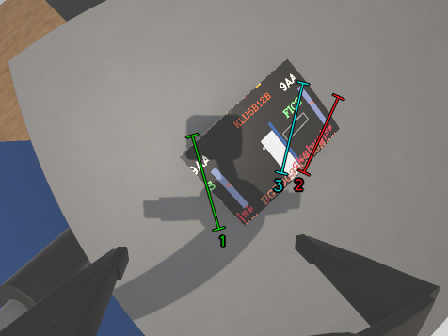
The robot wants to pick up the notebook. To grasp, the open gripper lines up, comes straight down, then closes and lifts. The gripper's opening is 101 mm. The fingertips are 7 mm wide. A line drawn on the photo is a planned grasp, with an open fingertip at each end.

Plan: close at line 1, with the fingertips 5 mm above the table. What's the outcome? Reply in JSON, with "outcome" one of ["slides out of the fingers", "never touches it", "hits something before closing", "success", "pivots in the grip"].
{"outcome": "slides out of the fingers"}
